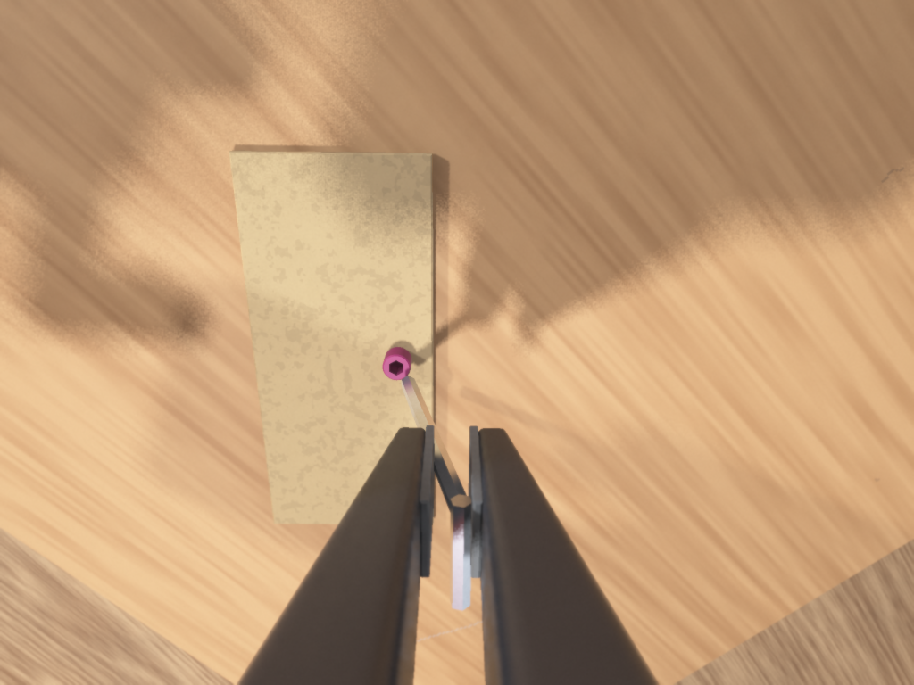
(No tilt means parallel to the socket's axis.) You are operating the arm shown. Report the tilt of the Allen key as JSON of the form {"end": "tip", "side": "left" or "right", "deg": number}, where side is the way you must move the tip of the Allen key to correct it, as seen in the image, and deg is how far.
{"end": "tip", "side": "right", "deg": 13}
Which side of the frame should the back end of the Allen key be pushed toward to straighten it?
Left
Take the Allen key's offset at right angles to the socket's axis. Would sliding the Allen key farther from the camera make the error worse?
Yes
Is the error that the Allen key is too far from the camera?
Yes
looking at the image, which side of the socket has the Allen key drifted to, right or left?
right
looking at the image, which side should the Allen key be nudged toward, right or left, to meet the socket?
left
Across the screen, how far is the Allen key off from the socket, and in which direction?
4.0 mm to the right
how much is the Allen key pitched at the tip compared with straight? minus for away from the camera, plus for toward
-5°
